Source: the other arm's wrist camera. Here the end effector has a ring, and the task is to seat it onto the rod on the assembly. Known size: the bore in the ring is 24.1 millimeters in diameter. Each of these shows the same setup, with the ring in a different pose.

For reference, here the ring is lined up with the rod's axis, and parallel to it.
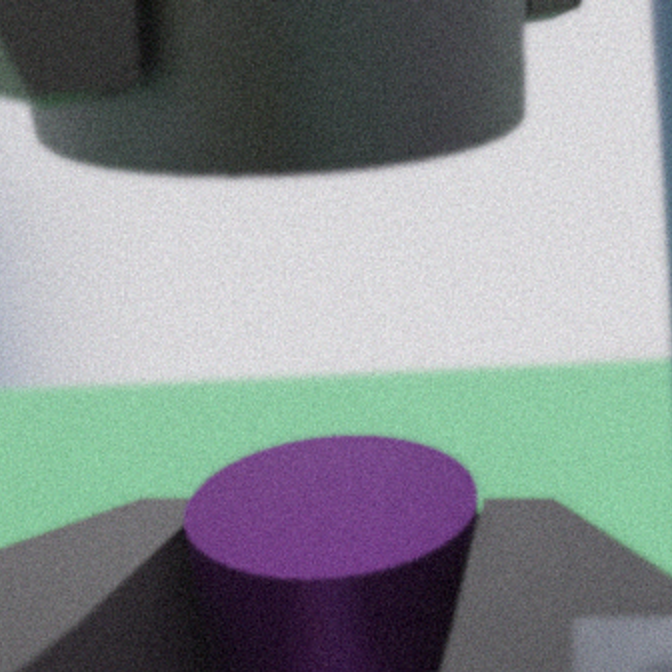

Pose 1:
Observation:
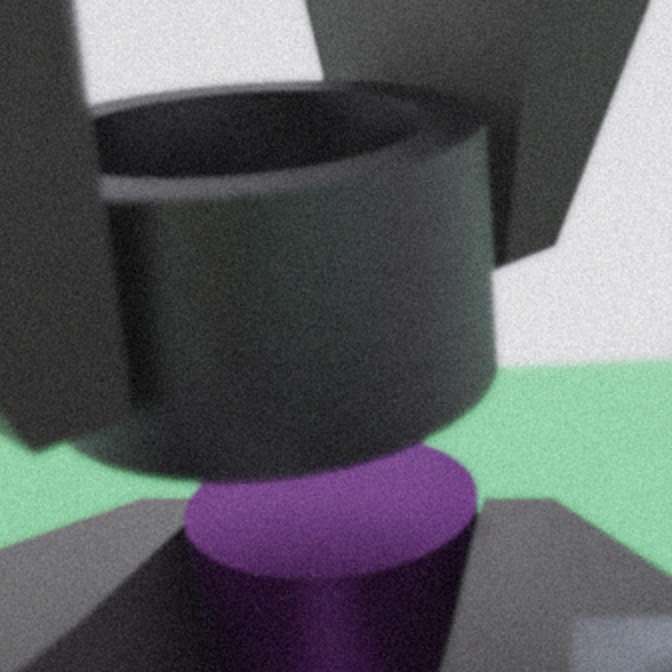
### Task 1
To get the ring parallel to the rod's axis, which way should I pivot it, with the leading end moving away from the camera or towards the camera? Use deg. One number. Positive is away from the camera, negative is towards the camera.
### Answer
-0.6

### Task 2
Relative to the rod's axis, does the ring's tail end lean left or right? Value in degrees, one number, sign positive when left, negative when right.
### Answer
1.7

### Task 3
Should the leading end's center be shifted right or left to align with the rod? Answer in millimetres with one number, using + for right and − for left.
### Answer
3

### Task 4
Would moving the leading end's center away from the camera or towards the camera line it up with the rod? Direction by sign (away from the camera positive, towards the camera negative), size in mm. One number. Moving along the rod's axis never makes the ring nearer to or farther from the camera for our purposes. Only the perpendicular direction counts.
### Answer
2

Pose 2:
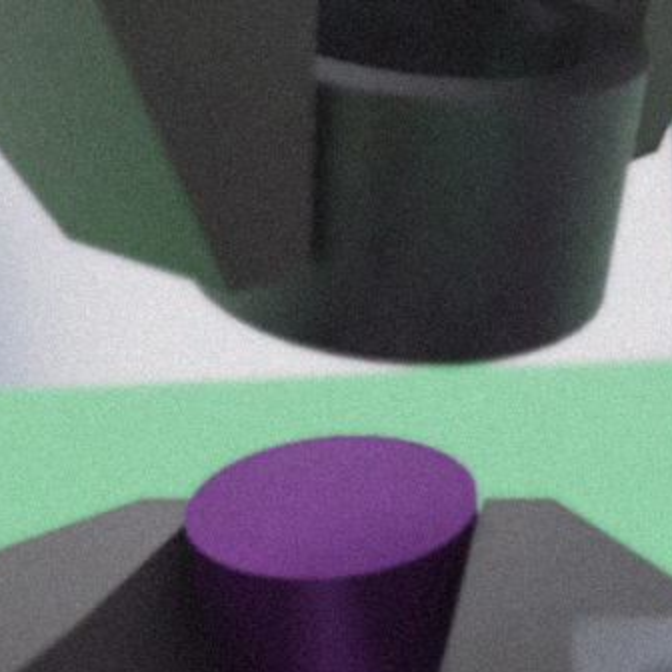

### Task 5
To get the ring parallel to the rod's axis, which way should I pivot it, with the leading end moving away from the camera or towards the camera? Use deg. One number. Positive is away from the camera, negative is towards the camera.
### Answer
-8.0

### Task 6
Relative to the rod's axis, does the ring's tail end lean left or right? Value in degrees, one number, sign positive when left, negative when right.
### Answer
-6.8

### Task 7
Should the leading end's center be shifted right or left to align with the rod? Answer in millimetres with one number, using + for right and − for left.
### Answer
-7

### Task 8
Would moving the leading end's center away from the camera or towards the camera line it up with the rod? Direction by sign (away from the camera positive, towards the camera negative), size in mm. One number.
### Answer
-4

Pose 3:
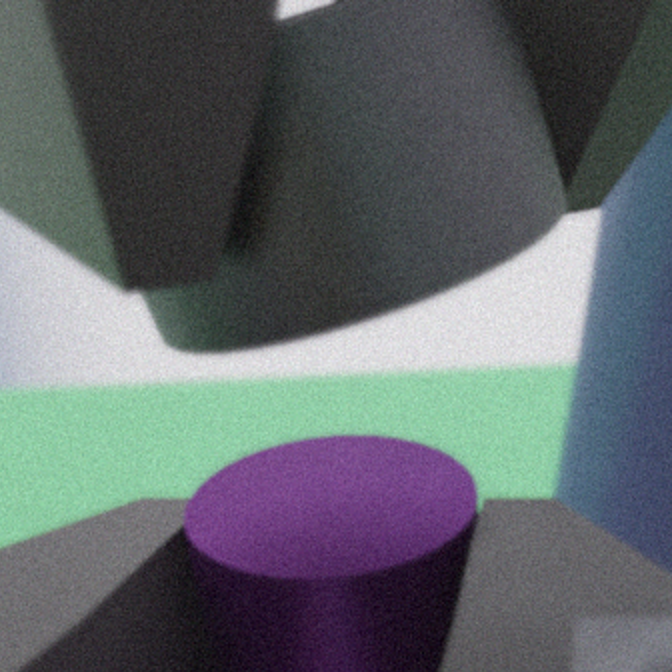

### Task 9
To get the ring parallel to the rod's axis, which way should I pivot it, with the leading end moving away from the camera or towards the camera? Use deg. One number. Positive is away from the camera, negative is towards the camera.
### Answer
5.9

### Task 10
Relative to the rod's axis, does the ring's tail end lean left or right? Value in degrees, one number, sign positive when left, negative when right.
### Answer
14.8

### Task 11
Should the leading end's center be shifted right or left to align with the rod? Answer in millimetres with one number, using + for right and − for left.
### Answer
-4

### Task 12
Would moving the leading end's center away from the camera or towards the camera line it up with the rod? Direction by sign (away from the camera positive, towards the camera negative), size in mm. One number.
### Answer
-4

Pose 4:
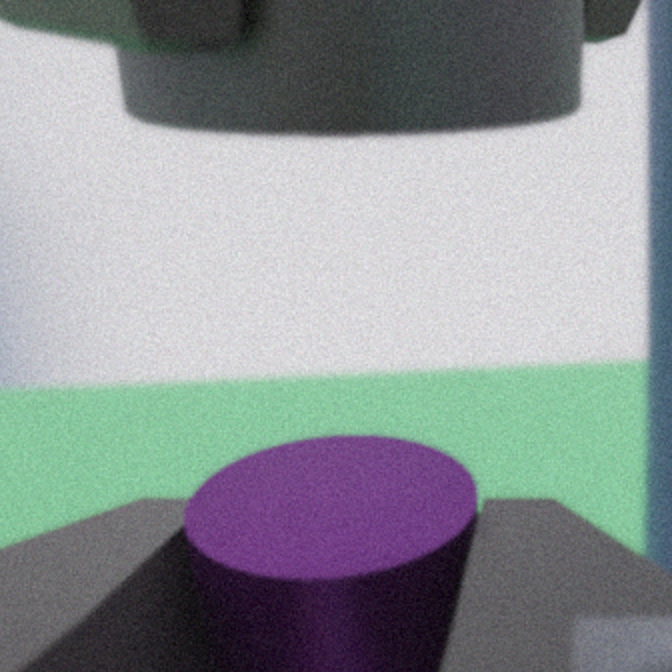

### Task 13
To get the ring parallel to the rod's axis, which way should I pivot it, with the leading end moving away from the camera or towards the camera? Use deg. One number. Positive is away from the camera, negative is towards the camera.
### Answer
4.7

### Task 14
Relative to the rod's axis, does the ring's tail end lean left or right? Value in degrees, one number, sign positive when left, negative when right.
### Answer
-1.3

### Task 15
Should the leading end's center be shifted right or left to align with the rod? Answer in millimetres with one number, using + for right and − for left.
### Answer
-5

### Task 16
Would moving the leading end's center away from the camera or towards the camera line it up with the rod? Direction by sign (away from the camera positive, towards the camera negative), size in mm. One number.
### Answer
-5

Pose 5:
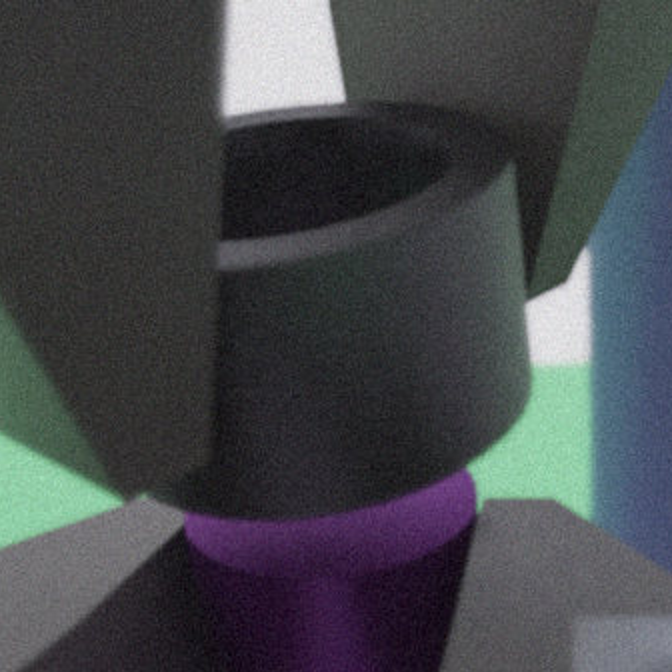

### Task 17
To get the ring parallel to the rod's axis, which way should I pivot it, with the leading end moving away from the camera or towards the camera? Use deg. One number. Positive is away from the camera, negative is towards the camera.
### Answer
-4.0

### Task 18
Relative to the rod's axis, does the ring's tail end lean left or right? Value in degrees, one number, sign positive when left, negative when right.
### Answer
5.3

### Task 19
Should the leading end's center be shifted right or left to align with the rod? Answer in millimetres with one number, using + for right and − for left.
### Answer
0

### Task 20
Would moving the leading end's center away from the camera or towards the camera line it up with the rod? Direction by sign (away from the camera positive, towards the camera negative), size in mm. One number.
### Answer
0
